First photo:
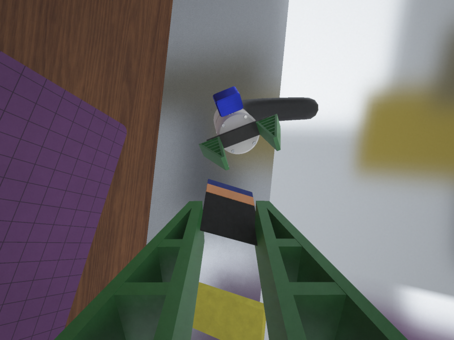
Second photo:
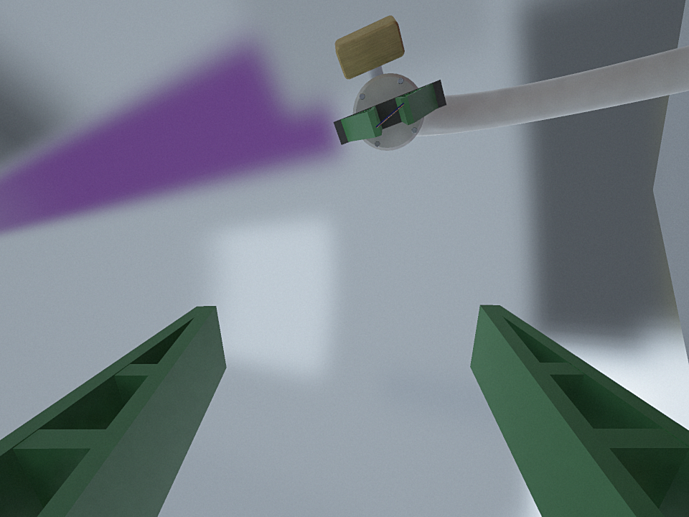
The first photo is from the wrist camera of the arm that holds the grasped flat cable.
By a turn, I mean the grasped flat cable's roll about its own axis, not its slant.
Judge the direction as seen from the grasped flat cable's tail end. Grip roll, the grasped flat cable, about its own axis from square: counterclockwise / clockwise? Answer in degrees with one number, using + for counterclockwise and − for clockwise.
-20

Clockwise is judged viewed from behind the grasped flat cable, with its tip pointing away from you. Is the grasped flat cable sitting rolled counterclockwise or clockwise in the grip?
clockwise

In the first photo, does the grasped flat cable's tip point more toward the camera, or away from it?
away
